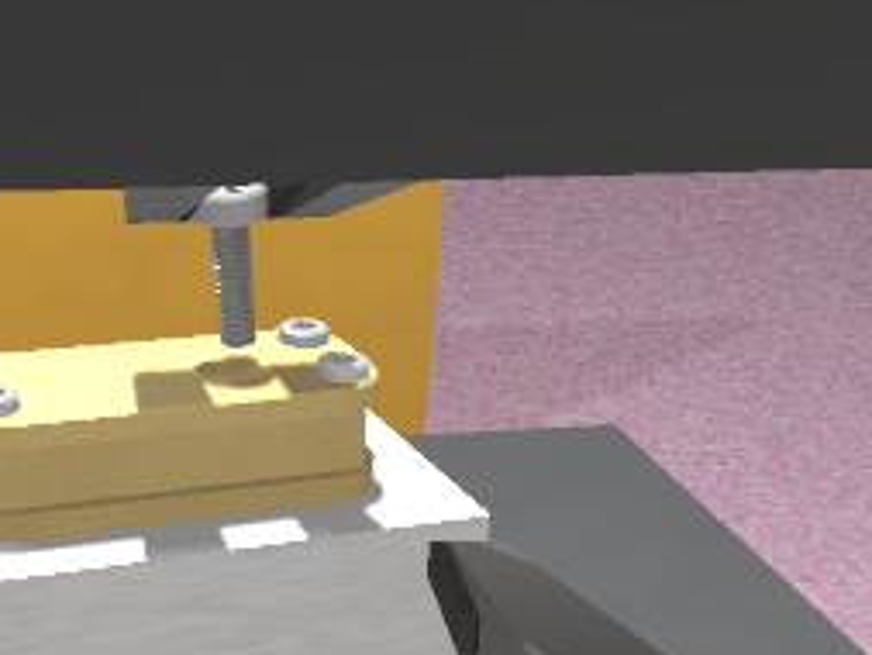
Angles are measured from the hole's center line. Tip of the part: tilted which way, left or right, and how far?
5° to the right
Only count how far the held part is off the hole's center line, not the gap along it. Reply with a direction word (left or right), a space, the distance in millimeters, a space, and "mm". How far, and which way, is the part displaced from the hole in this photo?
right 2 mm
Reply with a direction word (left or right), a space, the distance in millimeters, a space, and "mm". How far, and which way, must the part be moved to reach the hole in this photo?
left 2 mm
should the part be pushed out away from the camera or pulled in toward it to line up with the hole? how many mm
pulled in toward the camera, 4 mm
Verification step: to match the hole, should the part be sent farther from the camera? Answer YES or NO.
NO
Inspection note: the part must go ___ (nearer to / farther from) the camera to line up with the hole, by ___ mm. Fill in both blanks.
Nearer to, 4 mm
